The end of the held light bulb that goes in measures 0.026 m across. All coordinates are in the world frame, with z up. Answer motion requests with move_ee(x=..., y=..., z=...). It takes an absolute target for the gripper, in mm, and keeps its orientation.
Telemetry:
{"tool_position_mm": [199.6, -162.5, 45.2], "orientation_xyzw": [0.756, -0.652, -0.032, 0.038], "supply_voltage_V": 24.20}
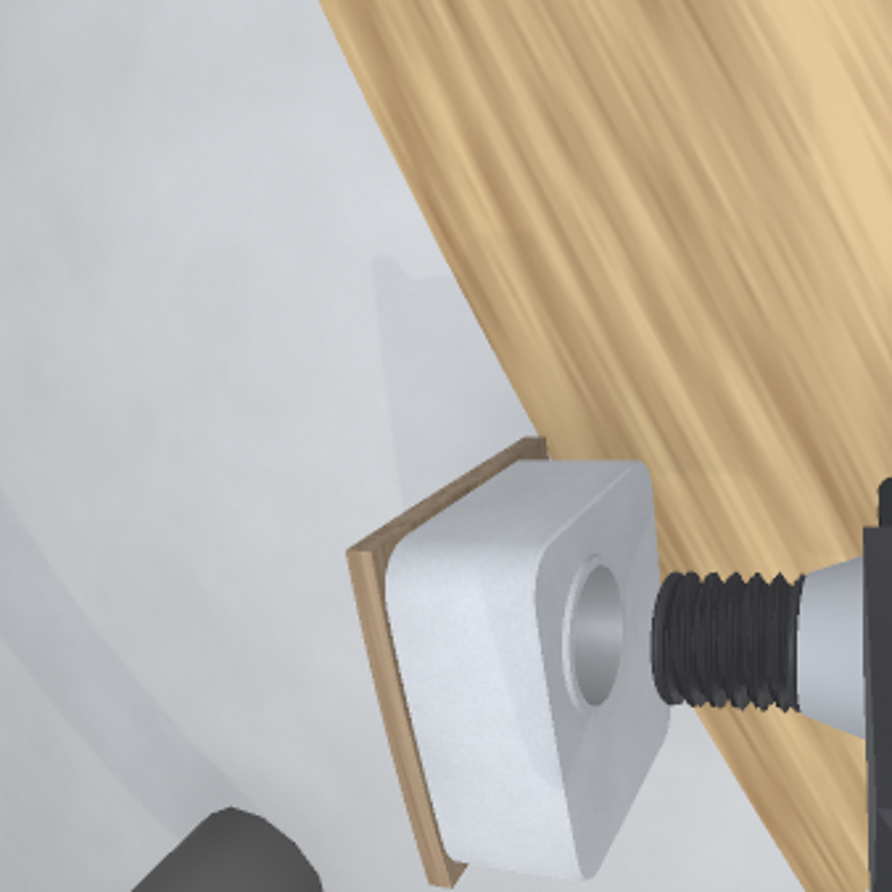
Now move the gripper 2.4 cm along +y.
move_ee(x=199.6, y=-138.5, z=45.2)
